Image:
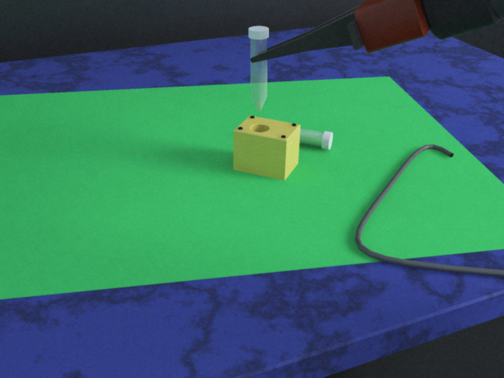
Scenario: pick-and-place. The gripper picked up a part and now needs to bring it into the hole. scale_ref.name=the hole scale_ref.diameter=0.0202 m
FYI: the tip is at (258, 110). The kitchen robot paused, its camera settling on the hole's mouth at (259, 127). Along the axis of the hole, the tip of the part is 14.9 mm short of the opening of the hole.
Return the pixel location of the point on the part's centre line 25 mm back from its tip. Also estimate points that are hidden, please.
(258, 87)

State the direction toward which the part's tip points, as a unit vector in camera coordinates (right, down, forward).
[0.01, 0.88, 0.48]

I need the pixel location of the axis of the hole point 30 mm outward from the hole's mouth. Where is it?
(260, 101)

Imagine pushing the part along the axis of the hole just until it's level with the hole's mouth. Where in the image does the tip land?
(258, 122)

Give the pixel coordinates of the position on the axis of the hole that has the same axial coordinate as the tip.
(259, 114)

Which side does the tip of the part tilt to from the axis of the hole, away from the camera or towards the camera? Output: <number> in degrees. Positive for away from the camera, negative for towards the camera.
-1

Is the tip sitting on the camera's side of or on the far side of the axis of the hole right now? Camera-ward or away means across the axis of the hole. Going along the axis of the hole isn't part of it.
Far side

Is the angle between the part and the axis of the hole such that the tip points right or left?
Right

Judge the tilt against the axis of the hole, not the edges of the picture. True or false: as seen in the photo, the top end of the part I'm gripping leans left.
True
